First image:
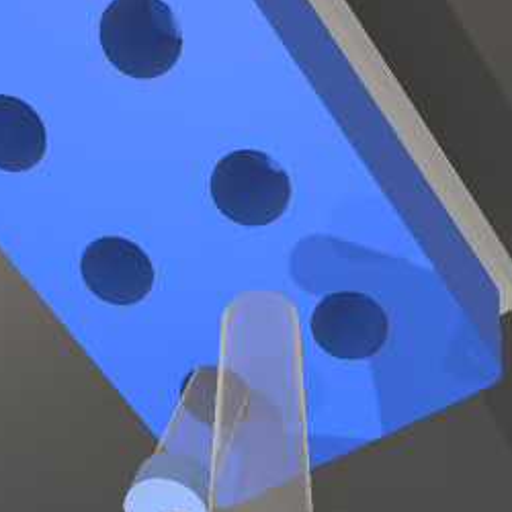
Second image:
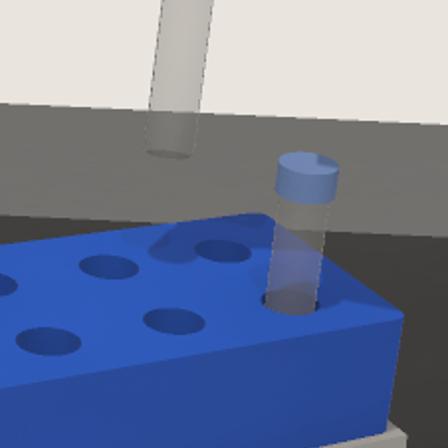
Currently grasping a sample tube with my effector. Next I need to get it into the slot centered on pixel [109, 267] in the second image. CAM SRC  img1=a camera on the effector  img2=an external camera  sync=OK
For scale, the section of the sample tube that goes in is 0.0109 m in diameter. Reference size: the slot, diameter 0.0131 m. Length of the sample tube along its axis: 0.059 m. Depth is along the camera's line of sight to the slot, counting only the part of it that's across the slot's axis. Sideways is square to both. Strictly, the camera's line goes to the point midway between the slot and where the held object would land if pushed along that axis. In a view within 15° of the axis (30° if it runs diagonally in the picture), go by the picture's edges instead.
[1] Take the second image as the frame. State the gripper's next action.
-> Tilt the sample tube's back end 11.0° nearer to the camera, pivoting on its tip. Shift the sample tube 10 mm to the left and 6 mm nearer to the camera. Then guide it straight in.
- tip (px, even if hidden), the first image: [260, 320]
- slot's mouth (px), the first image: [250, 188]
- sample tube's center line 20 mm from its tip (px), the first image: [260, 397]
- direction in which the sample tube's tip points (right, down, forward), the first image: [-0.01, -0.47, 0.88]
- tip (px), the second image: [168, 154]
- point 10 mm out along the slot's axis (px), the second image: [113, 225]
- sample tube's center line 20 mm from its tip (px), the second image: [179, 64]
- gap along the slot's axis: 26 mm
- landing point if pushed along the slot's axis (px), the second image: [156, 260]
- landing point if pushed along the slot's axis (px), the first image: [290, 246]

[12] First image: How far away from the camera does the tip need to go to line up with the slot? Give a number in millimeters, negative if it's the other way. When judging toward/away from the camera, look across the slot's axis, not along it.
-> -6

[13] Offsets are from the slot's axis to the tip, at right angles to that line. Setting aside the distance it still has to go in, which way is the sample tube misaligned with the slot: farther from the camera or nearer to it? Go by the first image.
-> Farther

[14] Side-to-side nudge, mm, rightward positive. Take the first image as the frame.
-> -10 mm

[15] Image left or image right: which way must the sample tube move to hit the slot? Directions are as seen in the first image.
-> Image left
